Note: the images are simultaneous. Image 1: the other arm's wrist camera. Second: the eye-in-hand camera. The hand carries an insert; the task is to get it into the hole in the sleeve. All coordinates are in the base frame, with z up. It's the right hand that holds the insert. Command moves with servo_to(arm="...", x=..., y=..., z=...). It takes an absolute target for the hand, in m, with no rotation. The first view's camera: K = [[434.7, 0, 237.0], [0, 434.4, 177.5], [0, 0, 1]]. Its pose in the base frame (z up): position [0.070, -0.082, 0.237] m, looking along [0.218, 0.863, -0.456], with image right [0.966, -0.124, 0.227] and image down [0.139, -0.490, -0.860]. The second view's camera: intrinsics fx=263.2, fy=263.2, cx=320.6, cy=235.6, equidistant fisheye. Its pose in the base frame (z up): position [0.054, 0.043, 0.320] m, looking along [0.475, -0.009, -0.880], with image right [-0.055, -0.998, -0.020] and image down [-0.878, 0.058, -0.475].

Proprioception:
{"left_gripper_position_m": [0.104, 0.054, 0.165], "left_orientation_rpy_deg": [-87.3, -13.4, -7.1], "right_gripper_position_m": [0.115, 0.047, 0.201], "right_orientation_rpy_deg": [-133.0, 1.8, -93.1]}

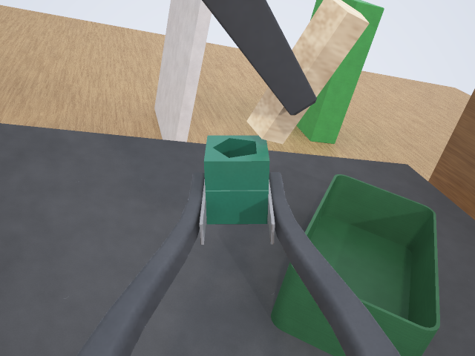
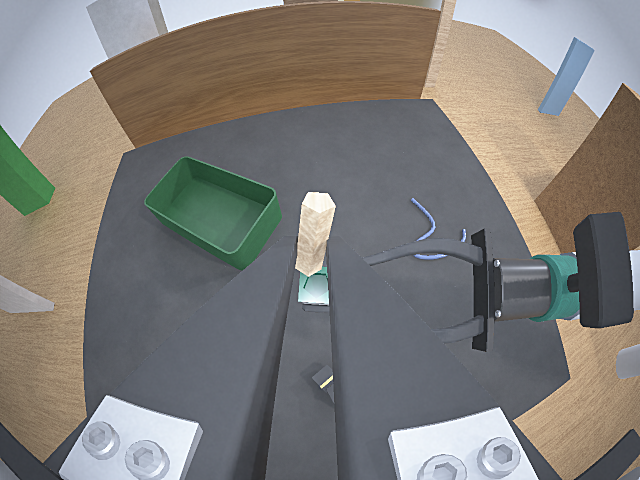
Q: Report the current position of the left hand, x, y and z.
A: [0.104, 0.054, 0.165]
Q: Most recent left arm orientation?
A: [-87.3, -13.4, -7.1]
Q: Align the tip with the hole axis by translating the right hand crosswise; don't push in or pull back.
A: servo_to(arm="right", x=0.105, y=0.043, z=0.199)
